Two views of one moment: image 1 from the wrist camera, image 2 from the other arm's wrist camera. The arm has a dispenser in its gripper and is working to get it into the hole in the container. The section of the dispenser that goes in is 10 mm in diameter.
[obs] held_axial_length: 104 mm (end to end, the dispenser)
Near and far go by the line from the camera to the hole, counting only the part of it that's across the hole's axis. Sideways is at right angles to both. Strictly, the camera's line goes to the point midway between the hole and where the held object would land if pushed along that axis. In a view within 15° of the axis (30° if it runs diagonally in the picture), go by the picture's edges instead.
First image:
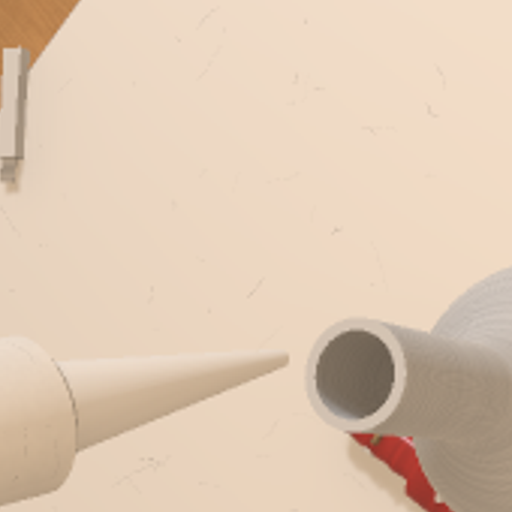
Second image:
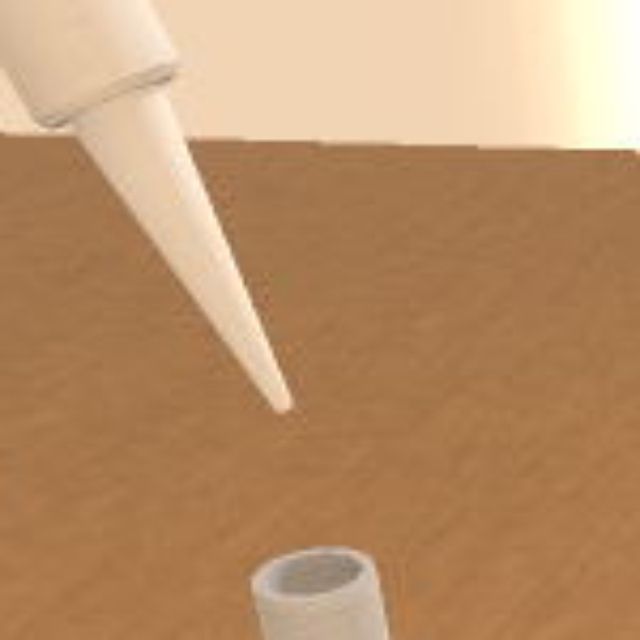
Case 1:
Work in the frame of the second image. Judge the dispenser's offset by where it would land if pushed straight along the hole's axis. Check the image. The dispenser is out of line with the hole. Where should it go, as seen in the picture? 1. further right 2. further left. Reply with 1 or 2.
2
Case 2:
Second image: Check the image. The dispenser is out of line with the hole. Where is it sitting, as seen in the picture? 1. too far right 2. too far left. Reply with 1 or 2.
1
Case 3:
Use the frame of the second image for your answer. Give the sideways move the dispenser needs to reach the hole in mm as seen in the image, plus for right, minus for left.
-0.8 mm
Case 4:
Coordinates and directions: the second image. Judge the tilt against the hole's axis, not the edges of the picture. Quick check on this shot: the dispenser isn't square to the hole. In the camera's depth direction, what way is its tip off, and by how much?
Toward the camera, 13°
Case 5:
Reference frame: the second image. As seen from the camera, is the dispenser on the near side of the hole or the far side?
near
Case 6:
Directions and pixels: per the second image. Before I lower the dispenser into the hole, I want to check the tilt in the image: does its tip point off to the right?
Yes
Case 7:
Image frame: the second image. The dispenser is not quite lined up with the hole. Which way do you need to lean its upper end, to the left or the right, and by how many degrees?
To the right, 17°
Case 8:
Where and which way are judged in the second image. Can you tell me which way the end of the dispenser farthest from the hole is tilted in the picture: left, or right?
Left
